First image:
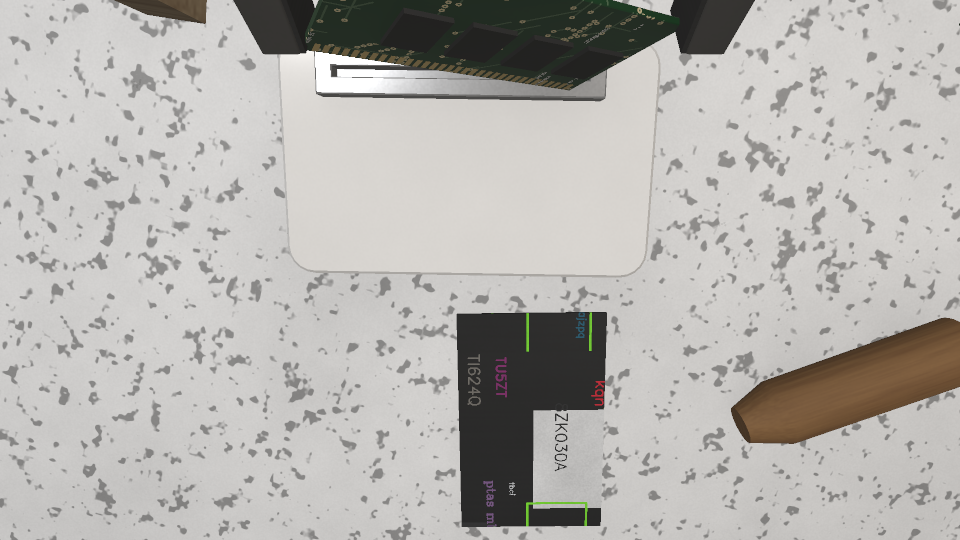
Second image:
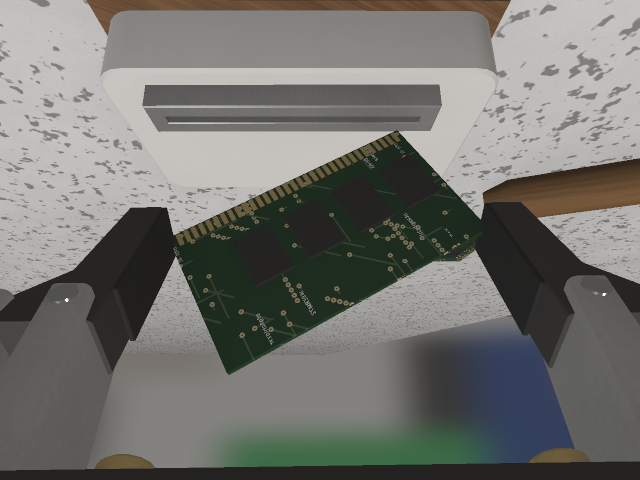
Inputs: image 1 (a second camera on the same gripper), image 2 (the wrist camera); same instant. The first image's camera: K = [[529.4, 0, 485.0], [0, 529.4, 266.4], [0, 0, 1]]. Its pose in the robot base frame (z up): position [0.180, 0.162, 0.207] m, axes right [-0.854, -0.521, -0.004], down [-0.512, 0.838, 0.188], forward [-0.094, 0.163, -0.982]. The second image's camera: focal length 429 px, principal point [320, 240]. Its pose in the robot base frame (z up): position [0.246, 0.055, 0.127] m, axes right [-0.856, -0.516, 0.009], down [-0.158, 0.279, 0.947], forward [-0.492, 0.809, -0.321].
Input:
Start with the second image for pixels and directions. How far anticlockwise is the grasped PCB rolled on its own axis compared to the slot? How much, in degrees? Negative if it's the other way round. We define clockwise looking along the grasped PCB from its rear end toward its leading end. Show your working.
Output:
Across its leading end, its midline runs from [173, 236] to [392, 133]
Matched to the slot, that would run from [173, 235] to [392, 134]
So it's rolled about 1° anticlockwise
Answer: 1
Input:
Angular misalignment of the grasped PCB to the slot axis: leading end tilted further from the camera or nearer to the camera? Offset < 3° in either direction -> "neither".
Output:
further
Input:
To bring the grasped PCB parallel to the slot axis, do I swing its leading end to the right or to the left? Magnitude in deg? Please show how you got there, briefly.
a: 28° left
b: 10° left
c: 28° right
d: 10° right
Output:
Leading end at [289, 182]
30 mm back along its center line: [347, 267]
If it were straight, that would be at [288, 292]
The difference has a component of 57.7 px to the right
At about 4.16 px/mm, that's 57.7 / 4.16 = 13.9 mm
Its rear end leans asin(13.9 / 30) = 28° that way, so its leading end points to the left
Answer: c
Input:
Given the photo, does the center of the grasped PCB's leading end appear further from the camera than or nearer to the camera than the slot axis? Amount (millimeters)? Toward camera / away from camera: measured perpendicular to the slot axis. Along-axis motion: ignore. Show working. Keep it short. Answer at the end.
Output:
Leading end at [289, 182], slot at [293, 120]
Gap along the axis ≈ 17.8 mm
Pushed straight in, it lands at [290, 124]
Its miss has a component of 4.8 px further from the camera
Scale that way ≈ 2.08 px/mm
Offset = 4.8 / 2.08 = 2.3 mm
Answer: further, 2.3 mm
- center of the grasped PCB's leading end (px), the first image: [452, 69]
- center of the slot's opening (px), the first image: [460, 72]
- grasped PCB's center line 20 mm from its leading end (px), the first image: [493, 32]
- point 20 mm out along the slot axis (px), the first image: [456, 57]
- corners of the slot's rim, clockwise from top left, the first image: [331, 65], [590, 69], [589, 80], [331, 76]
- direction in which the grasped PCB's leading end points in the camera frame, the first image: [-0.48, 0.05, 0.88]
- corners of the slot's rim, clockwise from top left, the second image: [165, 117], [420, 116], [418, 122], [169, 123]
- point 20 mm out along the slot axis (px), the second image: [293, 185]
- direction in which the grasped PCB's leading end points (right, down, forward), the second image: [-0.49, -0.73, 0.47]
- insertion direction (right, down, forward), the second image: [-0.01, -0.95, 0.32]
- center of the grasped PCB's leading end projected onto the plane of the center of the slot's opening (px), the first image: [456, 81]
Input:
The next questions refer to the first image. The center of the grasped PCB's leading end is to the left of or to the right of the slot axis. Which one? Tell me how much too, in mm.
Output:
left, 1.1 mm
